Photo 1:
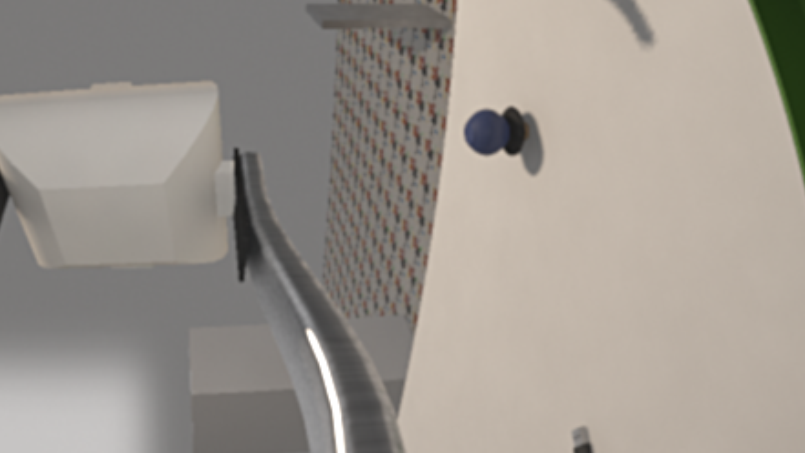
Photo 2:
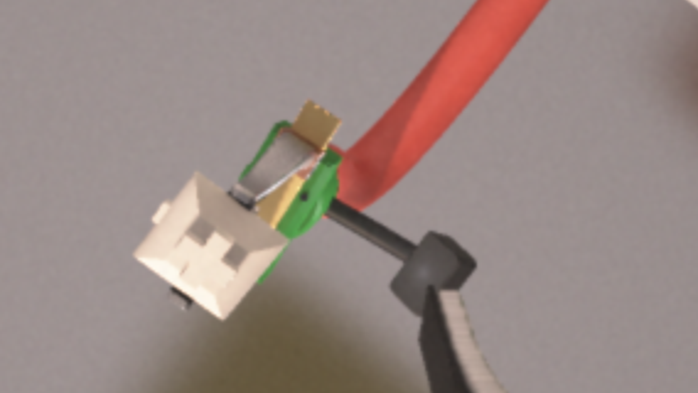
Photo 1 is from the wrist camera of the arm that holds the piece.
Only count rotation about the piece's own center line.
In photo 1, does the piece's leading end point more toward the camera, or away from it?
away

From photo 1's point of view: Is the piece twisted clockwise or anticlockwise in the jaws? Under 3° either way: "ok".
anticlockwise
